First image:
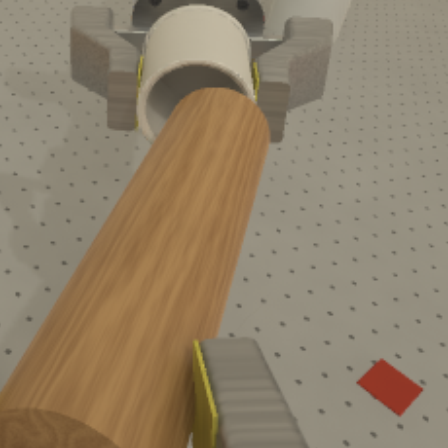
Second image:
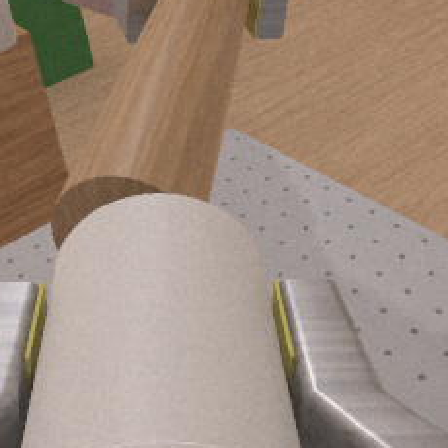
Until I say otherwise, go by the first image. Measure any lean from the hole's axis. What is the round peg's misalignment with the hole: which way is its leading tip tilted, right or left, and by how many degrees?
Right, 11.2 degrees
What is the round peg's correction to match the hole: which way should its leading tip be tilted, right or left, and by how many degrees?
Left, 11.2 degrees
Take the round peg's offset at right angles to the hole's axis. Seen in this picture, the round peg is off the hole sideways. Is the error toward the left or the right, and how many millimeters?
Toward the right, 6.6 mm
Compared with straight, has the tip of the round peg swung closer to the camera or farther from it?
farther
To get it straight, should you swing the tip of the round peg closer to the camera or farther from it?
closer
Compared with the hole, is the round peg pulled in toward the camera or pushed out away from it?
Pushed out
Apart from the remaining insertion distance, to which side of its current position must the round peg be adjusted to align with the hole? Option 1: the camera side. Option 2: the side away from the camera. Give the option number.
1
